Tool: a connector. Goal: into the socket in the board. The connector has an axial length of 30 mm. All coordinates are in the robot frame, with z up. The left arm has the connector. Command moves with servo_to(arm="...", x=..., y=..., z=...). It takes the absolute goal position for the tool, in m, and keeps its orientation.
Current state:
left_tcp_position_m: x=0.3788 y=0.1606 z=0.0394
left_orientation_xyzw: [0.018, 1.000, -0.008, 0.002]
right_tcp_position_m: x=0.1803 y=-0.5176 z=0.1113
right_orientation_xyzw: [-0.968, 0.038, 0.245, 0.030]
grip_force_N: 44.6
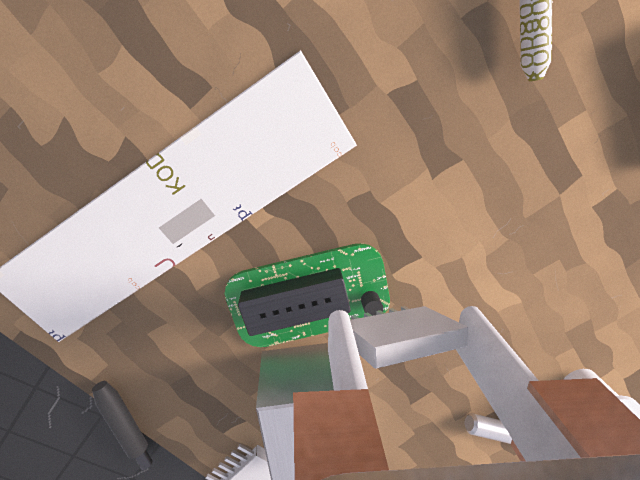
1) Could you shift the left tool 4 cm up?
servo_to(arm="left", x=0.3788, y=0.1606, z=0.0794)
